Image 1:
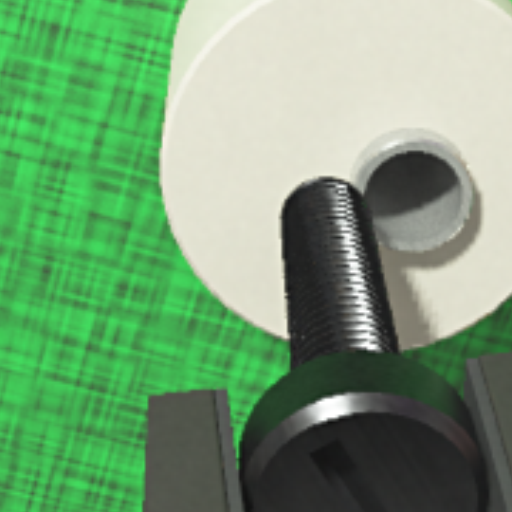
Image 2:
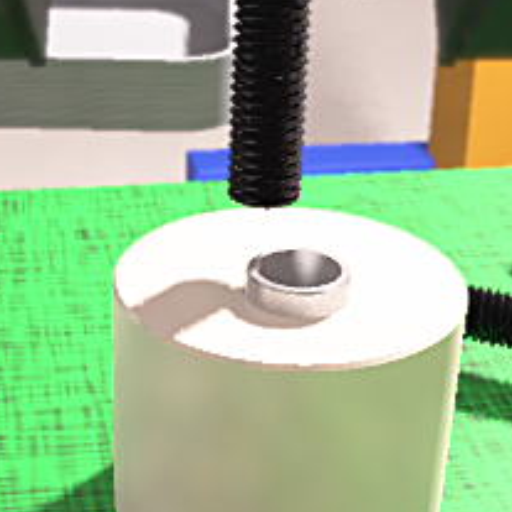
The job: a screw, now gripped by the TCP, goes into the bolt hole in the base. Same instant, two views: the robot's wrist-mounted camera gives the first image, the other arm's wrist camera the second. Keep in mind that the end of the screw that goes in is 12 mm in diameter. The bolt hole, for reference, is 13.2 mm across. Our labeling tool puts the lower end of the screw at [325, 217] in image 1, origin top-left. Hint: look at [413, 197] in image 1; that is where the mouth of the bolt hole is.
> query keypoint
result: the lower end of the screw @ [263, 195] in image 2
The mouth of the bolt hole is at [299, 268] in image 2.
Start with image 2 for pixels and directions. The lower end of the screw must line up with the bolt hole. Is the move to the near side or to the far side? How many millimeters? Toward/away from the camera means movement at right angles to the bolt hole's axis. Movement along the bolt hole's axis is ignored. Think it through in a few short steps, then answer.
Image 2: leading end at [263, 195], bolt hole at [299, 268]
Image 1: leading end at [325, 217], bolt hole at [413, 197]
Let g be the gap along the axis, d the offset away from image 2's camera, and s the offset to the right in image 2
s ≈ -6.1 mm
In image 2 it looks 11.1 mm out along the axis: 0.9 g + 0.44 d + 0.01 s = 11.1
In image 1 it looks -0.6 mm out along the axis: 0.4 g - 0.68 d - 0.61 s = -0.6
Solving: g = 7.2 mm, d = 10.6 mm
Answer: near side, 10.6 mm

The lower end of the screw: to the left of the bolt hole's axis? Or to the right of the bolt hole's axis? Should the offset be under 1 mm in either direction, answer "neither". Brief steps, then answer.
Leading end at [263, 195], bolt hole at [299, 268]
Gap along the axis ≈ 7.3 mm
Pushed straight in, it lands at [261, 237]
Its miss has a component of 38.8 px left
Scale that way ≈ 6.39 px/mm
Offset = 38.8 / 6.39 = 6.1 mm
Answer: left

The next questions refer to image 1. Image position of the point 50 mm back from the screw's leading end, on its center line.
[353, 419]

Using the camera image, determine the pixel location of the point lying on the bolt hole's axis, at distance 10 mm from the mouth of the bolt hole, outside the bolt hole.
[421, 227]

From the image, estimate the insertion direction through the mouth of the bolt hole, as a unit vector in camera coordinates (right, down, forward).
[0.00, -0.45, 0.89]

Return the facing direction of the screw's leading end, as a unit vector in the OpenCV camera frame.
[0.00, -0.45, 0.89]

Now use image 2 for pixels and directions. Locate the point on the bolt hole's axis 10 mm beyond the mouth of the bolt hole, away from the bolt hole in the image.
[302, 208]

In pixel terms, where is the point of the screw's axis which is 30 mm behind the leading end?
[272, 11]

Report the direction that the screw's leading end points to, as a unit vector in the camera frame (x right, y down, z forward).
[-0.04, 0.93, 0.37]

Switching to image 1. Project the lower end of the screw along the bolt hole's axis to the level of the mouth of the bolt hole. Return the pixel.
[321, 195]
